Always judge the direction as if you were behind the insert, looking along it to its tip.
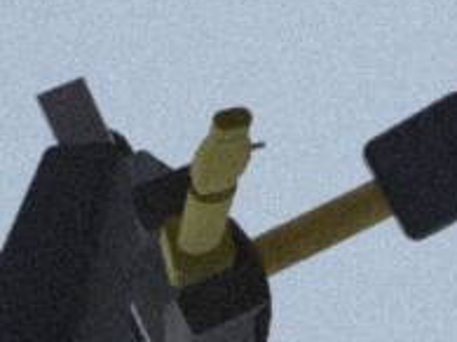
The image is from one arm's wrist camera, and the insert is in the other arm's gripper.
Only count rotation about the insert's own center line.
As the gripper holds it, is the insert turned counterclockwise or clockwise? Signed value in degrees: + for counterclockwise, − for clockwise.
12
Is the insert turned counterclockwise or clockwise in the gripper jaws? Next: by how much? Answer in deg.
12 deg counterclockwise
